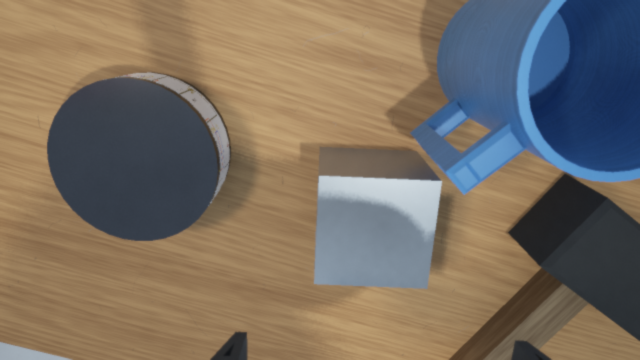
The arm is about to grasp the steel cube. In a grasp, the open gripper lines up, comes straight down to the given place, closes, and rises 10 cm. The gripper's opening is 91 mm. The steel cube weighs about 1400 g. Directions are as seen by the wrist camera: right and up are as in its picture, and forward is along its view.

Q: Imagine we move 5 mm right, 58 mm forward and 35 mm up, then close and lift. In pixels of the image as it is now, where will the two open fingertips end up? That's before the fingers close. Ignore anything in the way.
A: [277, 230] and [468, 237]

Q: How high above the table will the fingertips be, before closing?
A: 56 mm

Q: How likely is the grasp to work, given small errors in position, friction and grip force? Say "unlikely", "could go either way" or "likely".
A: could go either way
